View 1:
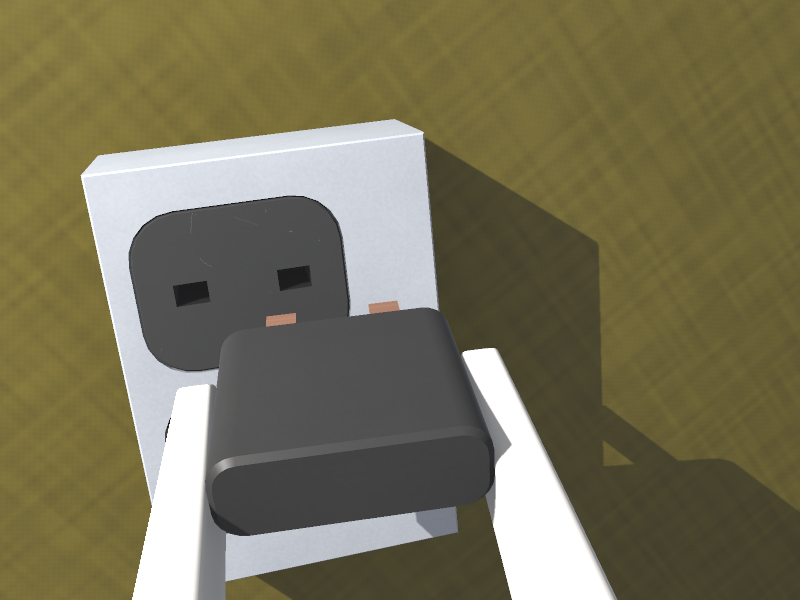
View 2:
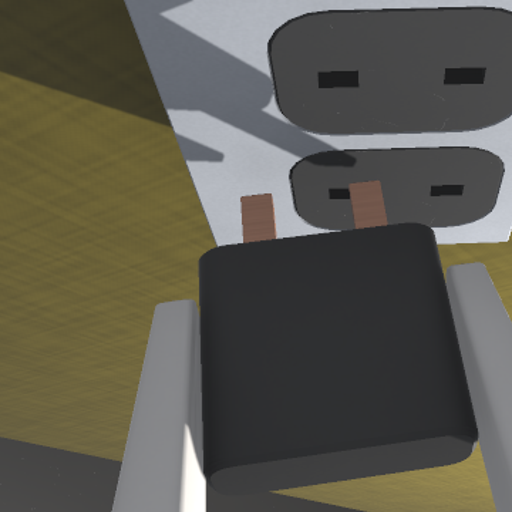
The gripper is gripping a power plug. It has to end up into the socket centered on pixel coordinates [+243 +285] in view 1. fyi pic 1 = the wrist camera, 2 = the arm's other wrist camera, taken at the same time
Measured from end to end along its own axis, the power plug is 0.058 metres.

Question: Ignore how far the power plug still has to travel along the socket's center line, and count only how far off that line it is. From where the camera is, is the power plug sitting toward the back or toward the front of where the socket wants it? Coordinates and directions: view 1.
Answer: back
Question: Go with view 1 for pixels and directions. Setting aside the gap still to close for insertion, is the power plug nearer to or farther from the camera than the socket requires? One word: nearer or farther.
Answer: farther
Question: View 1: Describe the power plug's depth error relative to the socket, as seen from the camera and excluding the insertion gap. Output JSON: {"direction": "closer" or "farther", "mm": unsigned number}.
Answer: {"direction": "farther", "mm": 11}
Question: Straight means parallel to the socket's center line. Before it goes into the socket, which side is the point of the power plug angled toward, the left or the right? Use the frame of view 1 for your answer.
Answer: It's angled toward the right.
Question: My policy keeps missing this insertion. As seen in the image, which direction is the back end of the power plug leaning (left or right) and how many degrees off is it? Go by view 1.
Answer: Left, 7 degrees
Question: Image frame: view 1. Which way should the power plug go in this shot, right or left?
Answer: It should go left.
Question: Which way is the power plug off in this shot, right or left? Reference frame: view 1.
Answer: It's off to the right.
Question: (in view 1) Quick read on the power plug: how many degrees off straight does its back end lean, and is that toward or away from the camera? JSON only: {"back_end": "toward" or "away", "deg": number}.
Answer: {"back_end": "away", "deg": 8}
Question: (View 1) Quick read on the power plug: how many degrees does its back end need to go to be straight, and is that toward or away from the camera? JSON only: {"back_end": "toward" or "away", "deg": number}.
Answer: {"back_end": "toward", "deg": 8}
